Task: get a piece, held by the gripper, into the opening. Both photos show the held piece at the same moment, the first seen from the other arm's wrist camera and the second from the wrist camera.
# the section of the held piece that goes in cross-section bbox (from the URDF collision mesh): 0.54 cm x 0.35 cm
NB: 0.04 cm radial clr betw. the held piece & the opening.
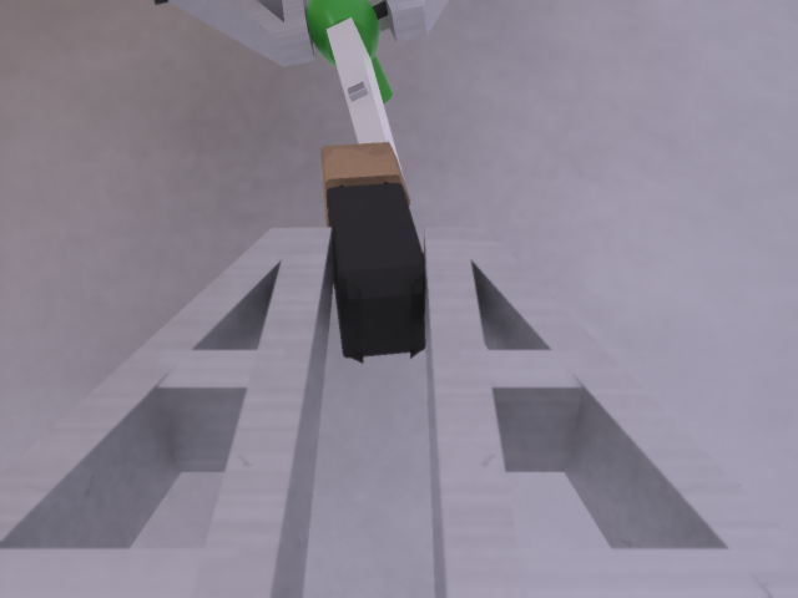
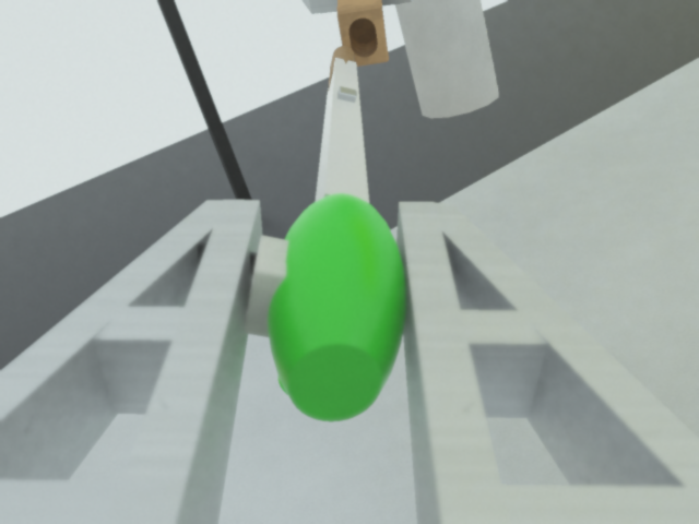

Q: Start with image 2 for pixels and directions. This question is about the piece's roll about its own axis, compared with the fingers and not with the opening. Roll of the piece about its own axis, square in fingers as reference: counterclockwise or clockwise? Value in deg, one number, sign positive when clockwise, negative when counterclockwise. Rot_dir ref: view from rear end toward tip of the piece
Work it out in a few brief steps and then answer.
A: Across its tip, its midline runs from [331, 59] to [352, 64]
Square in the fingers, that would run from [331, 62] to [353, 62]
So it's rolled about 13° clockwise
Answer: 13
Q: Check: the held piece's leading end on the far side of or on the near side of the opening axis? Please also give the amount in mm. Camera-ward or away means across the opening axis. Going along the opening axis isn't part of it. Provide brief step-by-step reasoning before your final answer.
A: Image 2: tip at [342, 62], opening at [363, 38]
Image 1: tip at [391, 197], opening at [356, 181]
Let g be the gap along the axis, d the offset away from image 2's camera, and s the offset to the right in image 2
s ≈ -3.3 mm
In image 2 it looks 3.4 mm out along the axis: 0.32 g + 0.95 d + 0.05 s = 3.4
In image 1 it looks -2.3 mm out along the axis: 0.48 g - 0.88 d - 0.01 s = -2.3
Solving: g = 1.2 mm, d = 3.3 mm
Answer: Far side, 3.3 mm
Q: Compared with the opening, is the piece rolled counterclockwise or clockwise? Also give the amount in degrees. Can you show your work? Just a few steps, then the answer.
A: Across its tip, its midline runs from [331, 59] to [352, 64]
Matched to the opening, that would run from [331, 63] to [352, 60]
So it's rolled about 23° clockwise
Answer: Clockwise, 23 degrees
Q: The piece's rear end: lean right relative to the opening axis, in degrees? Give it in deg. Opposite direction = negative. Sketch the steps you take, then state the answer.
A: Tip at [342, 62]
50 mm back along its center line: [338, 242]
If it were straight, that would be at [335, 248]
The difference has a component of 2.6 px right
At about 10.31 px/mm, that's 2.6 / 10.31 = 0.3 mm
Its rear end leans asin(0.3 / 50) = 0° that way
Answer: 0
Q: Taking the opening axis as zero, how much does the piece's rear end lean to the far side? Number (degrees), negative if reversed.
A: -1
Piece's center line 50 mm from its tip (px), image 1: [347, 40]
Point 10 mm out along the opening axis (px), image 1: [348, 140]
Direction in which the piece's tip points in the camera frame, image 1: [0.15, 0.61, -0.78]
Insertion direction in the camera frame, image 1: [0.14, 0.60, -0.79]
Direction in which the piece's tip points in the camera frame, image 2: [0.00, -0.59, 0.81]
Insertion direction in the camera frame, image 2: [0.00, -0.60, 0.80]
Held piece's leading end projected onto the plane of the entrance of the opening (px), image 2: [342, 59]
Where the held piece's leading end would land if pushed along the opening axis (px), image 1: [393, 202]
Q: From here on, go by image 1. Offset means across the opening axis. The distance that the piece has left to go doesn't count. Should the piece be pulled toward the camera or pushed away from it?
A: pulled
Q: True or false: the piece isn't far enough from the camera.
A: False
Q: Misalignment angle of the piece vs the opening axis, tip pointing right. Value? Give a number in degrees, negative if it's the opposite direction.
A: 0
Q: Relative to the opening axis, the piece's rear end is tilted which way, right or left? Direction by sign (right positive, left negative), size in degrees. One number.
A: 0
